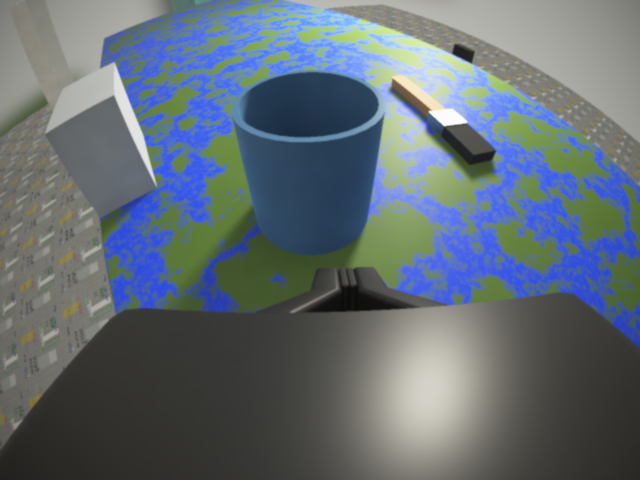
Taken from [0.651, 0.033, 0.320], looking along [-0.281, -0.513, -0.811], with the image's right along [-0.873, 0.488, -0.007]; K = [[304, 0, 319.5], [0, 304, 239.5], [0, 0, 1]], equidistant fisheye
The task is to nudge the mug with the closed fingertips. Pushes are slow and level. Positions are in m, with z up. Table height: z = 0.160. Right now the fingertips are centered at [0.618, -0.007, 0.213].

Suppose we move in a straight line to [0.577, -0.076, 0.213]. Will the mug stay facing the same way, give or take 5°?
No.

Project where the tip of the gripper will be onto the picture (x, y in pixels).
[342, 160]

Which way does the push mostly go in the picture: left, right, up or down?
up
